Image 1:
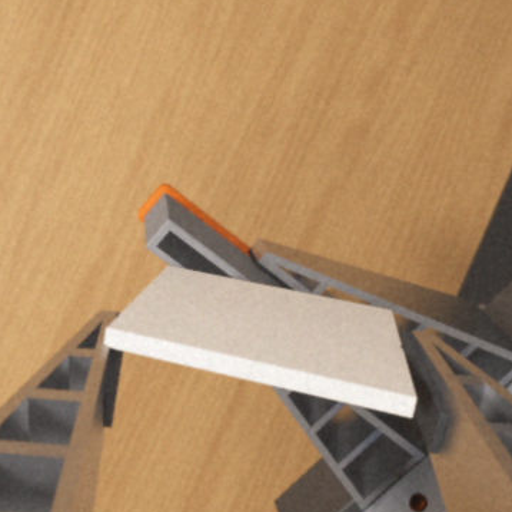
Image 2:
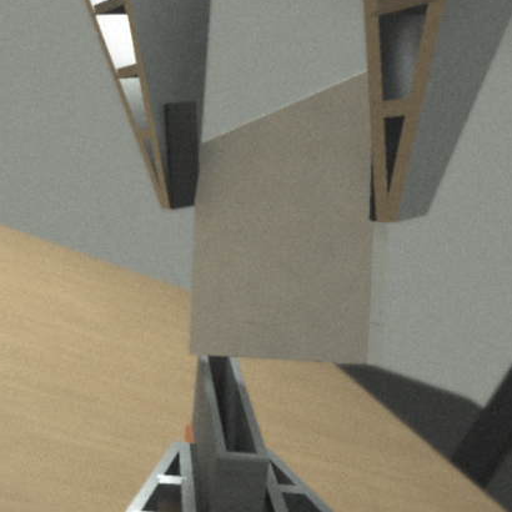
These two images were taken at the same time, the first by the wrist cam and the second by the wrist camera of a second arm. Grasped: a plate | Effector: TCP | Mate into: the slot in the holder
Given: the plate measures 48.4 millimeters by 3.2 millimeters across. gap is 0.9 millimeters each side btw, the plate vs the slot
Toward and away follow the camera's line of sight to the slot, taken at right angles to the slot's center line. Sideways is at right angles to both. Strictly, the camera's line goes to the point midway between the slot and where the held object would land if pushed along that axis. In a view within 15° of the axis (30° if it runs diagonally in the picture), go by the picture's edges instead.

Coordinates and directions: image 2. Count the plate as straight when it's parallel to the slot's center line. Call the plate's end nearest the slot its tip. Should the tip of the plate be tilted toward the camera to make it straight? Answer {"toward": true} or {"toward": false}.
{"toward": false}
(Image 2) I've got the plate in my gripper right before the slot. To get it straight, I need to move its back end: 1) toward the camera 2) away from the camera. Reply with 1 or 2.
1
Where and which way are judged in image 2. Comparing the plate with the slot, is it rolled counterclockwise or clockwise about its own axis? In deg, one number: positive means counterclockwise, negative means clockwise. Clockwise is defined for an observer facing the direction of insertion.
32
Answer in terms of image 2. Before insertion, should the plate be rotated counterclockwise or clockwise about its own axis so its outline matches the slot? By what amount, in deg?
Clockwise, 32°
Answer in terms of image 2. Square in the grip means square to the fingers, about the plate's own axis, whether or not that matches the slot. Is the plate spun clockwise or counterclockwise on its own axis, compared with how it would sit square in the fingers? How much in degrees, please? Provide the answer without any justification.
Clockwise, 5°
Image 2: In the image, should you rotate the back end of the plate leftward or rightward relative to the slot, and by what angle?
Rightward, 4°
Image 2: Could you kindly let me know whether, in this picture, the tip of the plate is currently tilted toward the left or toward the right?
The tip is tilted toward the right.
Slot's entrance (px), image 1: [246, 301]
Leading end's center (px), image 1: [274, 293]
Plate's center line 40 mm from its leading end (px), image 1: [256, 355]
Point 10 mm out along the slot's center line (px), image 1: [253, 322]
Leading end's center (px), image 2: [268, 358]
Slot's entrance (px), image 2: [227, 392]
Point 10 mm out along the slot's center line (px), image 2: [232, 344]
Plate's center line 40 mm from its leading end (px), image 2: [277, 151]
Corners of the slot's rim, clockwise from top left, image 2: [206, 350], [227, 351], [257, 453], [226, 451]
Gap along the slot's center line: 8 mm
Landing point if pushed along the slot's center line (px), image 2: [264, 394]
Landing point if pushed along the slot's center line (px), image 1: [267, 279]
